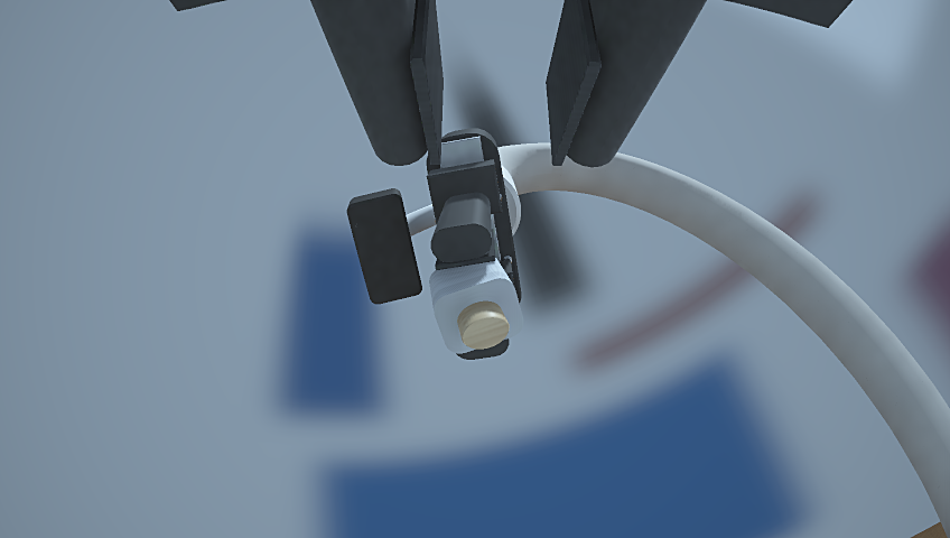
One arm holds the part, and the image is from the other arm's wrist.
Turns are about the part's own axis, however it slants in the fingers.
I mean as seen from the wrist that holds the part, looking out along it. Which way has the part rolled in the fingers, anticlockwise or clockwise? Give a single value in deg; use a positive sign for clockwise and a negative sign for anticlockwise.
6
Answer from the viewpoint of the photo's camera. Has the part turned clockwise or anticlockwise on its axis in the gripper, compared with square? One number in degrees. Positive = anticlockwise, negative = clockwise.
6
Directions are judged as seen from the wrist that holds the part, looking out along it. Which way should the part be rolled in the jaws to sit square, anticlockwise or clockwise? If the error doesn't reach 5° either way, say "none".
Anticlockwise
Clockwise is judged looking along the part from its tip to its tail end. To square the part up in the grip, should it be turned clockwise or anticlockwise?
Clockwise
